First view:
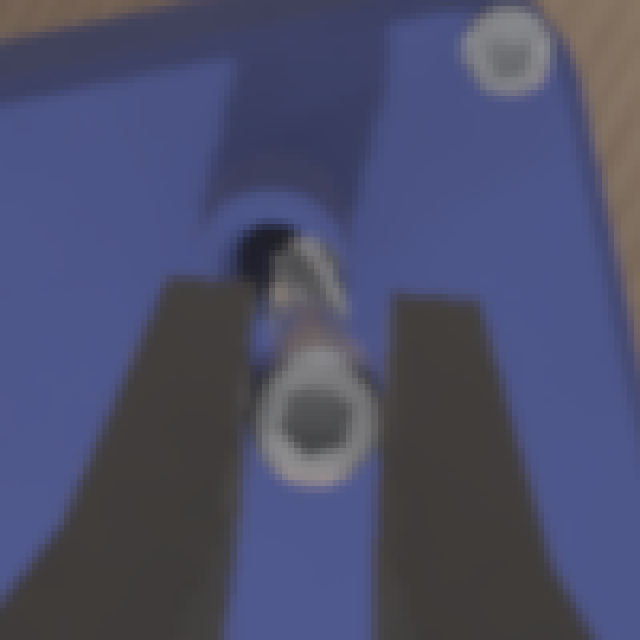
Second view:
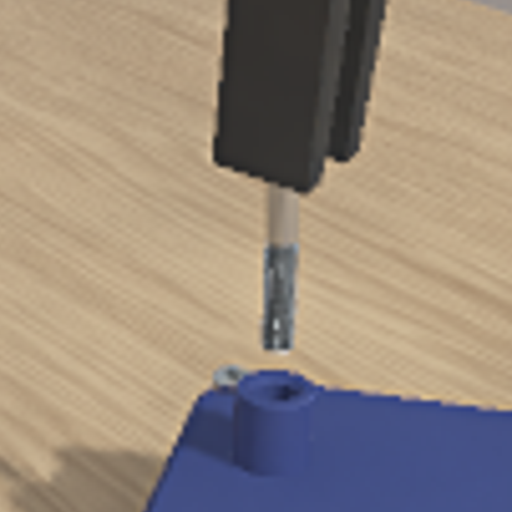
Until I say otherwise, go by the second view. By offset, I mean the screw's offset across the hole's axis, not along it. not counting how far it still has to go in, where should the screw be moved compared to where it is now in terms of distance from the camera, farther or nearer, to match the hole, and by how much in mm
nearer, 3 mm
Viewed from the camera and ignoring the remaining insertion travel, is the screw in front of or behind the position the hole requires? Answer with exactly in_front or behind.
behind
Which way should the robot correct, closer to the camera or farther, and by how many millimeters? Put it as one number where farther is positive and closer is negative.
-3 mm
